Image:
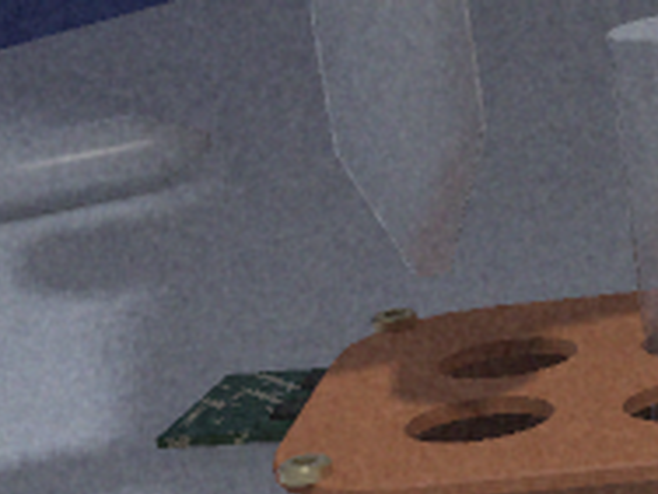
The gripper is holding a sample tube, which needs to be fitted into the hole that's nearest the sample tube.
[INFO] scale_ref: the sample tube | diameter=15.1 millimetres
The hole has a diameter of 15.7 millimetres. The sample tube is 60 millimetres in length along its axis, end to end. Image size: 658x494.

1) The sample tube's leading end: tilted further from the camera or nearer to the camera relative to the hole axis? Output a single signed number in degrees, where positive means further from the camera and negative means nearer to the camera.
5
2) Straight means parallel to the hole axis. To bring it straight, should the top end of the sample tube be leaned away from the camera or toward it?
Lean it 5 degrees away from the camera.
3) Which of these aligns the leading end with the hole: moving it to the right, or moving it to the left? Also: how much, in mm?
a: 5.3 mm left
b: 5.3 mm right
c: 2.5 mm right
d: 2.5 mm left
c
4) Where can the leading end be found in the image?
[432, 270]
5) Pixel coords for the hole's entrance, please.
[479, 419]
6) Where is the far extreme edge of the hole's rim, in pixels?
[475, 398]
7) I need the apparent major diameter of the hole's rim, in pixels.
153
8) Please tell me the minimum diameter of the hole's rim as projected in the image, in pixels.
42
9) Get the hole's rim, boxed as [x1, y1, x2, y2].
[403, 396, 554, 443]
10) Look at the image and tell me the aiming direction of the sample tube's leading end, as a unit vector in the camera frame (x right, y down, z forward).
[0.15, 0.86, 0.48]
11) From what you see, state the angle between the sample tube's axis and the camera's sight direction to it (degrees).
72
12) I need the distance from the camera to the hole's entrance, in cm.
31.3 cm
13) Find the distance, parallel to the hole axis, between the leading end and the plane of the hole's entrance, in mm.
15.7 mm
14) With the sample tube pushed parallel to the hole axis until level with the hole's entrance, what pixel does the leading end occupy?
[454, 420]
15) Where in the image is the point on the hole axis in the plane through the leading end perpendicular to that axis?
[457, 268]
